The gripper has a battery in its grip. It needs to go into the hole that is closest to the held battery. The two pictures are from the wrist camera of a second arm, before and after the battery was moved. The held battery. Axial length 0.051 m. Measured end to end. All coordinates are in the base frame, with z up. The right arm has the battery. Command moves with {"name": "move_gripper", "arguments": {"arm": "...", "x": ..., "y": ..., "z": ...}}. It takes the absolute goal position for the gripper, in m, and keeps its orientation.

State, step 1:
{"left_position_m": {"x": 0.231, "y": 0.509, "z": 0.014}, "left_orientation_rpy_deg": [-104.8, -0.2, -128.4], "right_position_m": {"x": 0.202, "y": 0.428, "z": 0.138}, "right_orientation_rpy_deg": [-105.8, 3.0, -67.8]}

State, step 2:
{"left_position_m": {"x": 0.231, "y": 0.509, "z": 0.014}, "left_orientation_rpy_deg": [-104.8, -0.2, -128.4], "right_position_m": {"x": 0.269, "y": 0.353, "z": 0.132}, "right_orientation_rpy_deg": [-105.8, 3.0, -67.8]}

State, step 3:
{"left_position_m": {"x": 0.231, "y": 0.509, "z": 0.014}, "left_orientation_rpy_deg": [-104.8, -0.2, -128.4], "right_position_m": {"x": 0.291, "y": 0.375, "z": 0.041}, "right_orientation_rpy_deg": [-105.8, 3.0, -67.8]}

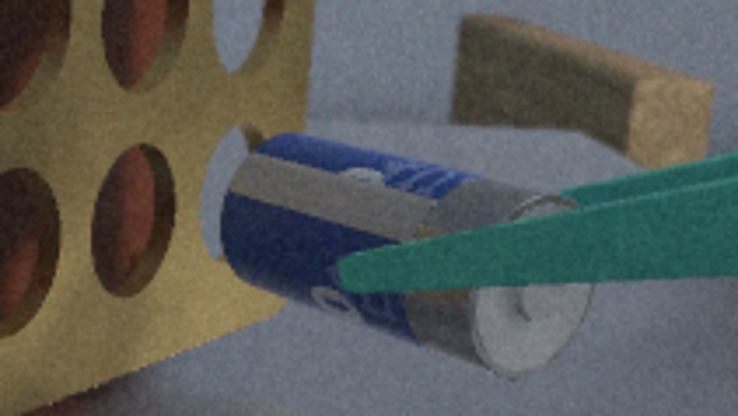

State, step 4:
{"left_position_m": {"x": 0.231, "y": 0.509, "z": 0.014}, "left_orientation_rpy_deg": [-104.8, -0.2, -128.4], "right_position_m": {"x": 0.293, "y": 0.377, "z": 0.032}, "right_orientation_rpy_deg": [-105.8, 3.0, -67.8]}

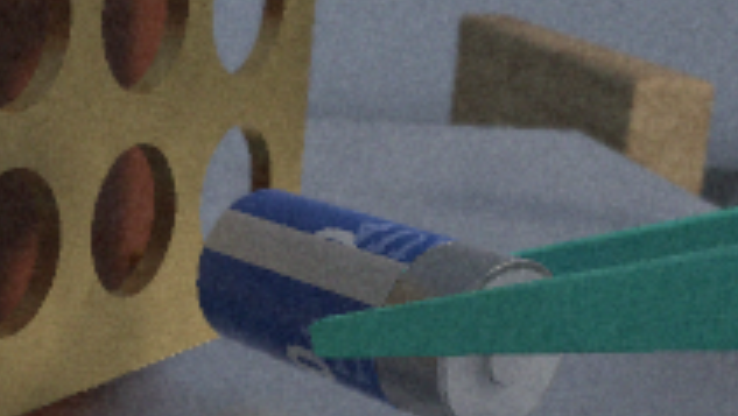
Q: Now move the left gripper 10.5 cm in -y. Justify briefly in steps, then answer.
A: Now at {"x": 0.231, "y": 0.509, "z": 0.014}
Move by {"x": 0.000, "y": -0.105, "z": 0.000}
x: 0.231 + 0.000 = 0.231
y: 0.509 - 0.105 = 0.404
z: 0.014 + 0.000 = 0.014
Answer: {"name": "move_gripper", "arguments": {"arm": "left", "x": 0.231, "y": 0.404, "z": 0.014}}
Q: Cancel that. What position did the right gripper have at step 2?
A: {"x": 0.269, "y": 0.353, "z": 0.132}
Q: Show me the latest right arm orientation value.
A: [-105.8, 3.0, -67.8]
